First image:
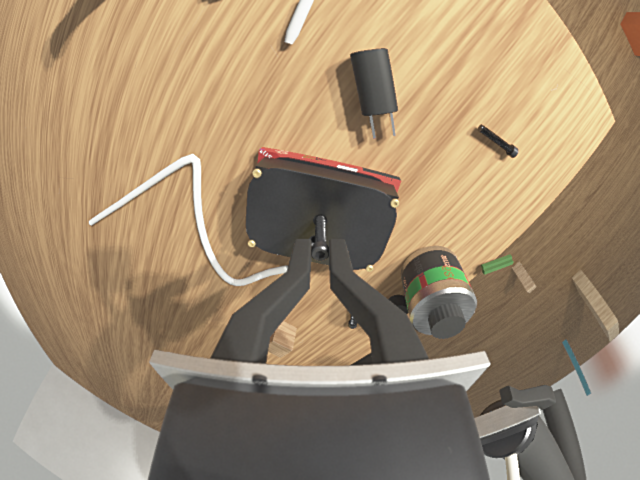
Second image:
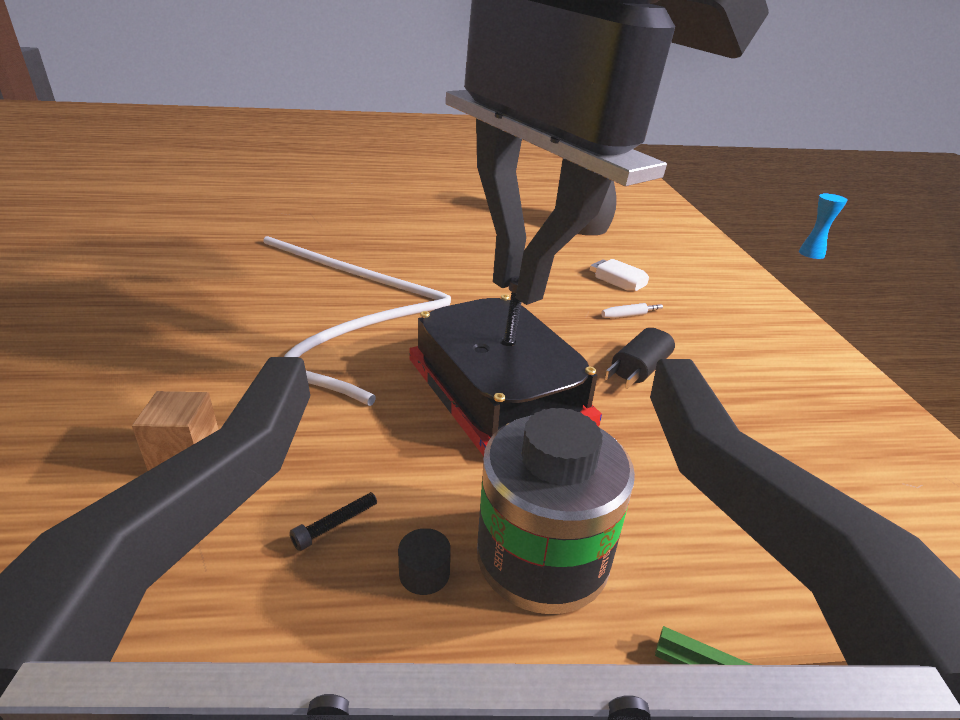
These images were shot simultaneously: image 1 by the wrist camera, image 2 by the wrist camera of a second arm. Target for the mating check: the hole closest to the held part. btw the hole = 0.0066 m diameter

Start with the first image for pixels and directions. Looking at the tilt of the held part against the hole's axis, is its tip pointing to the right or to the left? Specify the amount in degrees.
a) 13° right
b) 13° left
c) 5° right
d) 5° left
d

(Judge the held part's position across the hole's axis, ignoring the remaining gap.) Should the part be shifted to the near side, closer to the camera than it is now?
No

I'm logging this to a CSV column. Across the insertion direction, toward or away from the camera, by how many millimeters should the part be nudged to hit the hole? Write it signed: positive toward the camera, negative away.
-1.1

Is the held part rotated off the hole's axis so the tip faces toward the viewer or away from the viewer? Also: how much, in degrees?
Away, 1°
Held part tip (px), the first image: (320, 219)
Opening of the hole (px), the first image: (320, 220)
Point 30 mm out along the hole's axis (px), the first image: (315, 248)
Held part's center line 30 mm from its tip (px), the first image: (320, 247)
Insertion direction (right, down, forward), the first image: [0.08, -0.56, 0.83]
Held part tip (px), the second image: (509, 340)
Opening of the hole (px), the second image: (507, 341)
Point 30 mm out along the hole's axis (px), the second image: (512, 290)
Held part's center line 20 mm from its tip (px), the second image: (514, 308)
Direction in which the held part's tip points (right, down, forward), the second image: [-0.11, 0.79, 0.60]
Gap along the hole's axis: 0.4 mm
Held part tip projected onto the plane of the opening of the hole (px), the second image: (509, 340)
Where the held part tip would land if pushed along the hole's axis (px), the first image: (320, 219)

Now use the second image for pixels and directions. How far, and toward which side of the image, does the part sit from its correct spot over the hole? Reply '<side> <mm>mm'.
right 0.8mm

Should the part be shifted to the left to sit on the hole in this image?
Yes
